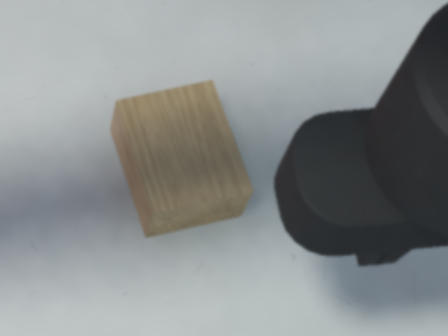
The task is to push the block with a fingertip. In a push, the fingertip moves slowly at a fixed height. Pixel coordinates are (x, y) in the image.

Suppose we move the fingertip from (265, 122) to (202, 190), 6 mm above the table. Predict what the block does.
It slides, and turns clockwise by about 30° (seen from above).
